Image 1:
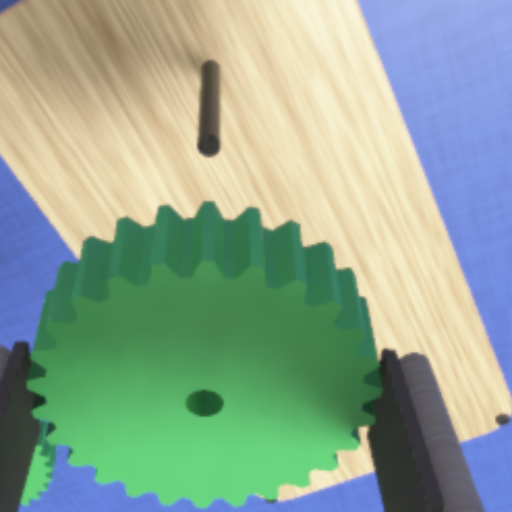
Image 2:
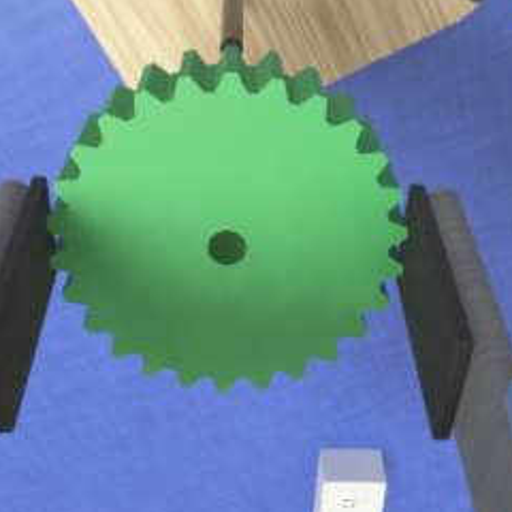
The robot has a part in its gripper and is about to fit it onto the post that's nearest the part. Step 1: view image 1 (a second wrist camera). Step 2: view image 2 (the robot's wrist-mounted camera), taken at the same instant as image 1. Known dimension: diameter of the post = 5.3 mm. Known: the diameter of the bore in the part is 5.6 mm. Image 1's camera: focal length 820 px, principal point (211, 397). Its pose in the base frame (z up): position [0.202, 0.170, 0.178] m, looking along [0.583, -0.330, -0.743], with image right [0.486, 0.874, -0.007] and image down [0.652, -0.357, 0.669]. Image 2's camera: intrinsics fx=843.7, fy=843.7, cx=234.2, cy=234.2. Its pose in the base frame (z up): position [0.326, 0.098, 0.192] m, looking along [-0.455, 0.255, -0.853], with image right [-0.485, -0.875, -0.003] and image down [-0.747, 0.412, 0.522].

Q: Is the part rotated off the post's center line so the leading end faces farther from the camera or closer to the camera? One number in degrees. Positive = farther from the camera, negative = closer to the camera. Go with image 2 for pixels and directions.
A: 4
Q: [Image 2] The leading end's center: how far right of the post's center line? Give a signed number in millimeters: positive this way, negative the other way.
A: -0.1
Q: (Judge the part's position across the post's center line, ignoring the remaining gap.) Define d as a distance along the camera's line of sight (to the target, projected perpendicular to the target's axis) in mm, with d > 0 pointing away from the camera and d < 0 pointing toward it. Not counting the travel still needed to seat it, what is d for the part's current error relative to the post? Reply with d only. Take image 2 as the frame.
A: 0.9
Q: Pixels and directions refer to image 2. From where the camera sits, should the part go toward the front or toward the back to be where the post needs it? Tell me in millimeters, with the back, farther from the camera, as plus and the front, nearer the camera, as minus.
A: -0.9 mm
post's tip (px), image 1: (209, 148)
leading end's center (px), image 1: (205, 342)
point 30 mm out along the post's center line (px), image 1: (207, 218)
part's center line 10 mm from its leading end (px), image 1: (204, 388)
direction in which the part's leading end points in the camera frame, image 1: [0.01, -0.72, 0.69]
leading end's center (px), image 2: (228, 208)
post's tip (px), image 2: (231, 50)
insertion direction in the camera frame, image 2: [0.00, -0.52, 0.85]
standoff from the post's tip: 69.5 mm
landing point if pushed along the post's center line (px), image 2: (231, 54)
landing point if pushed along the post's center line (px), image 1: (209, 144)
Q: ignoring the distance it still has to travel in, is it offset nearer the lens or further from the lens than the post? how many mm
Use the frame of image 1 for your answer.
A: nearer the lens, 0.9 mm
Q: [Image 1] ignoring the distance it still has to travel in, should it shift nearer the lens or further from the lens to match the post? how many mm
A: further from the lens, 0.9 mm
